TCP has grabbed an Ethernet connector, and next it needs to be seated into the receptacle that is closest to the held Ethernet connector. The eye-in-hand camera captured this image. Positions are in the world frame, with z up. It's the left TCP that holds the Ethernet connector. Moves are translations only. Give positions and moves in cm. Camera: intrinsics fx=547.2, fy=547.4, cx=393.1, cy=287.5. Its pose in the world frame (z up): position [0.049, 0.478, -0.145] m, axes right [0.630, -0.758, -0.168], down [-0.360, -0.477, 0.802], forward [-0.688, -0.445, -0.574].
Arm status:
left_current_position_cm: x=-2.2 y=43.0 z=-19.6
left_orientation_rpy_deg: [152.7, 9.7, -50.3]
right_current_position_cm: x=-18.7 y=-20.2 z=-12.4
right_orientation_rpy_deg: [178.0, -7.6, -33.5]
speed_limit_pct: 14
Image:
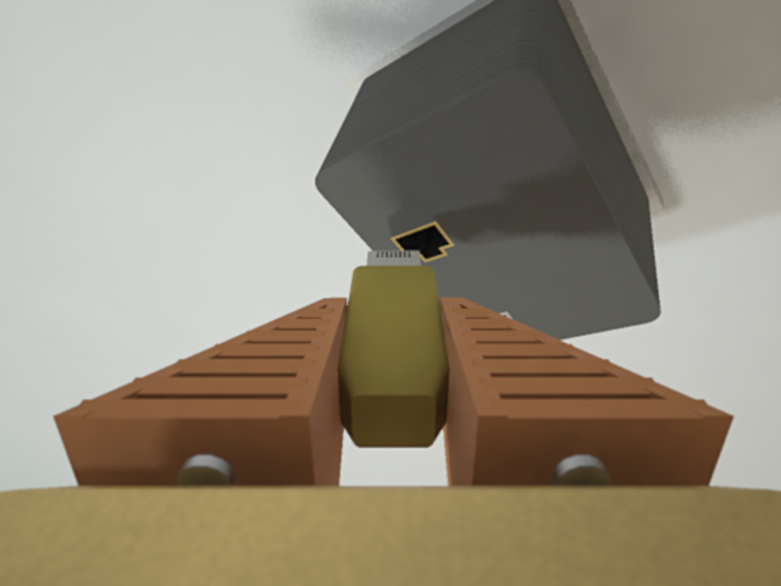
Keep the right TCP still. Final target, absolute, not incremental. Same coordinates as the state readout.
x=-18.7 y=-20.2 z=-12.4
